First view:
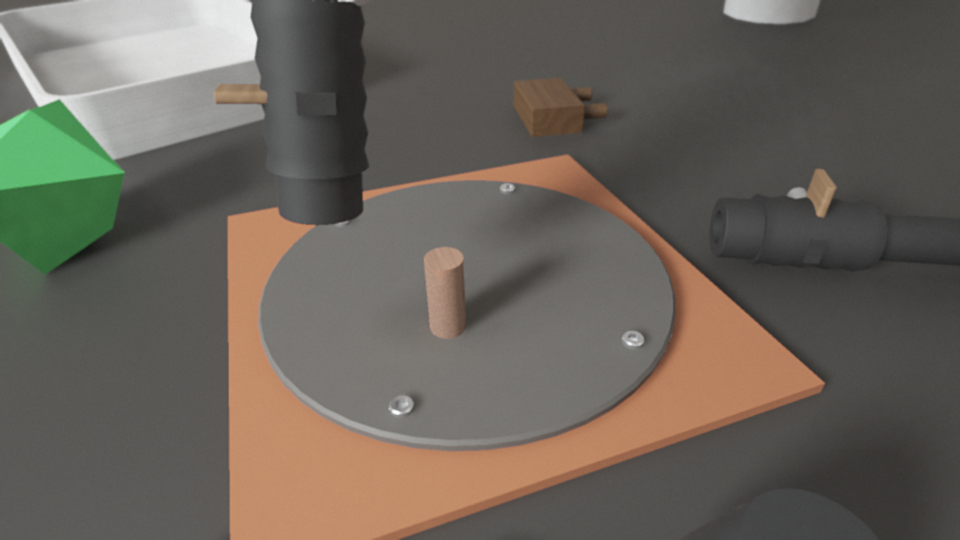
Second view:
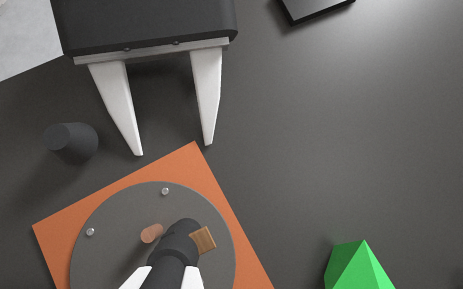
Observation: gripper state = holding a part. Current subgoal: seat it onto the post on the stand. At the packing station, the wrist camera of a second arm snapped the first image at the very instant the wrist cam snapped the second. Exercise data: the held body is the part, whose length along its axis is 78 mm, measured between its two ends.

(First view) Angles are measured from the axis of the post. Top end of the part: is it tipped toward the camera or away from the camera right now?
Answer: away
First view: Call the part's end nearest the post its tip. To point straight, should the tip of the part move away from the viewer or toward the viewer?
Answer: away
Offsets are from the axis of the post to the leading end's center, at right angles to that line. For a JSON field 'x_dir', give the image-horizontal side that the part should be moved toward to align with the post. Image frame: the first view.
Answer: right
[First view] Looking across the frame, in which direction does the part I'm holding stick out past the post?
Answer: To the left.
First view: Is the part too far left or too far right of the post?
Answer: left
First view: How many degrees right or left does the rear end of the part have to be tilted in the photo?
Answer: 6° left.
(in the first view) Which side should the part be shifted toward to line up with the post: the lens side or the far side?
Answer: the lens side
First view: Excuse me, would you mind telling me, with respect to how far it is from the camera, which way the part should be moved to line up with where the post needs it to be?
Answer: Nearer the camera
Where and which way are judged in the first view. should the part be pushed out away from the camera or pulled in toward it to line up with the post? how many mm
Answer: pulled in toward the camera, 6.6 mm
